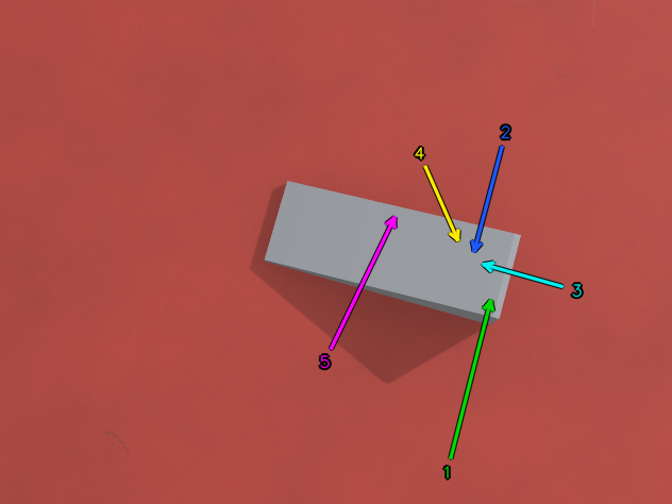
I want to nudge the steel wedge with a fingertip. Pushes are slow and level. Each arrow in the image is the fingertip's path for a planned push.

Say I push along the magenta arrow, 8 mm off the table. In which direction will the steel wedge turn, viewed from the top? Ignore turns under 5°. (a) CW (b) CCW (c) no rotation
a
